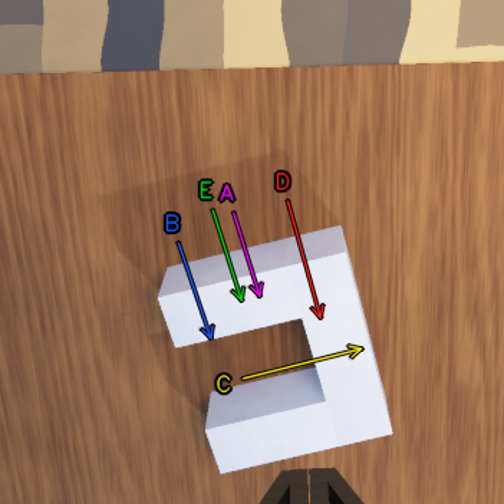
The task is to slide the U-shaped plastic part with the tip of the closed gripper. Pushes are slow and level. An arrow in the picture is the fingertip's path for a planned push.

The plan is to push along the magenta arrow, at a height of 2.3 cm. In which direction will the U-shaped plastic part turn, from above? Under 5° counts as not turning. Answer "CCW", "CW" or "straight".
straight
